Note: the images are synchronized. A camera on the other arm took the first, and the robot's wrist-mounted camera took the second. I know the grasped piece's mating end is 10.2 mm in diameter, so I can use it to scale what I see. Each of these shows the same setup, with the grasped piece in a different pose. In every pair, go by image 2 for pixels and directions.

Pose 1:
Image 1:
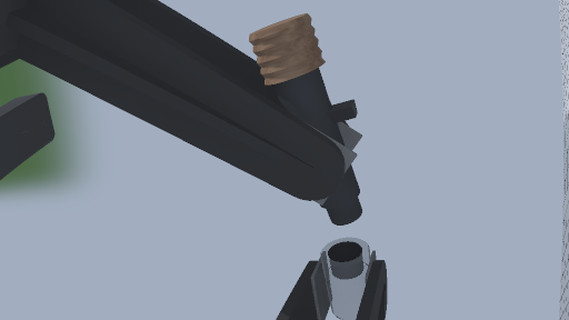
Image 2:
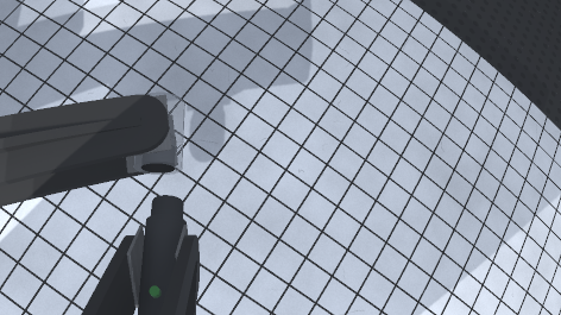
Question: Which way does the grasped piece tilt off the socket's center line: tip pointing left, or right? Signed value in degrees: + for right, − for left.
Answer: 3
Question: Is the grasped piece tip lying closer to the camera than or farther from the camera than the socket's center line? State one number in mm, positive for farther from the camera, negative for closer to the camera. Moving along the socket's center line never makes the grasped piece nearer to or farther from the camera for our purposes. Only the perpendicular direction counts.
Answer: 1
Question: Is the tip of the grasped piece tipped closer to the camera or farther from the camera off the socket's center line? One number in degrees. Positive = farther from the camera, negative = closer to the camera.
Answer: 11
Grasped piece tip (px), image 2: x=168, y=201
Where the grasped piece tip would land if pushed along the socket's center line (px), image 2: x=169, y=169
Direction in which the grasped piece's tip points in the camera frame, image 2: [0.03, -0.96, 0.29]
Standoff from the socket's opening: 11 mm

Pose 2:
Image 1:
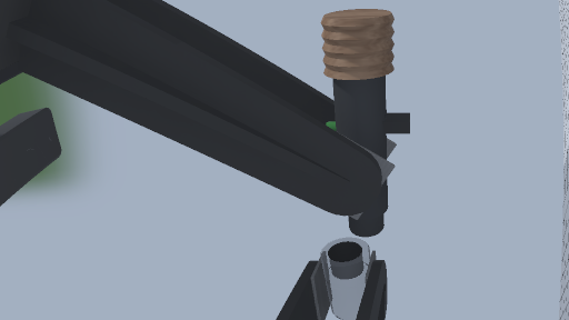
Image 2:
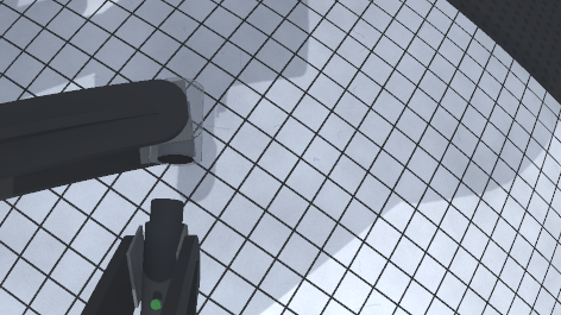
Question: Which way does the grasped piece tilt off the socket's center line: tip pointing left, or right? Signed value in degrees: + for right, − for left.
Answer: 2
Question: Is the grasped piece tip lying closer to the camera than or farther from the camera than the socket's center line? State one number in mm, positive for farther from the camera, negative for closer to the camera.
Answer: 9
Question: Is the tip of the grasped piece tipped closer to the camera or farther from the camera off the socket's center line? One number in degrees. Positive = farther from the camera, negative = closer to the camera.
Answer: -3
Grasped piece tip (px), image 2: x=167, y=200
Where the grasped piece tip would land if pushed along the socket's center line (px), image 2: x=168, y=166
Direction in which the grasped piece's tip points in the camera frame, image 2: [0.05, -1.00, 0.02]
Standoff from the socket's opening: 11 mm

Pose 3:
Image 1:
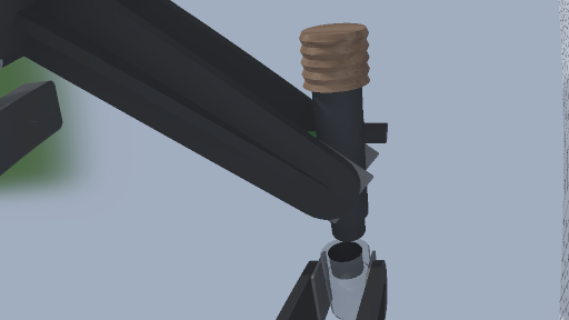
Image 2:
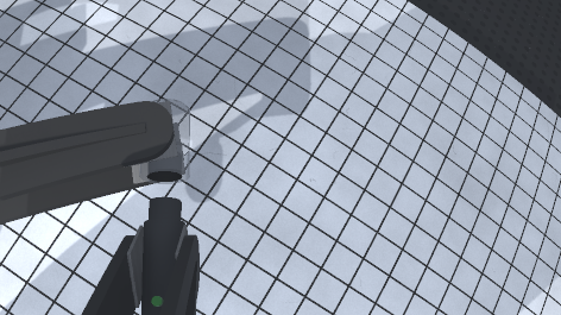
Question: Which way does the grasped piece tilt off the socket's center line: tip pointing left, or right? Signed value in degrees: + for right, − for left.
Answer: 2
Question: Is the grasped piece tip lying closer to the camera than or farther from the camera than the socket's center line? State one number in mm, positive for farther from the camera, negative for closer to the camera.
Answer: 2
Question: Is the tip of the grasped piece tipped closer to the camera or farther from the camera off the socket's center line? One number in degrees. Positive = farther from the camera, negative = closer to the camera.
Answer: -2
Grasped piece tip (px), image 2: x=165, y=200
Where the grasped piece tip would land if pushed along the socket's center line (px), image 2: x=165, y=178
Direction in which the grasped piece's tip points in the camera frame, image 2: [0.01, -1.00, 0.10]
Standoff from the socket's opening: 7 mm
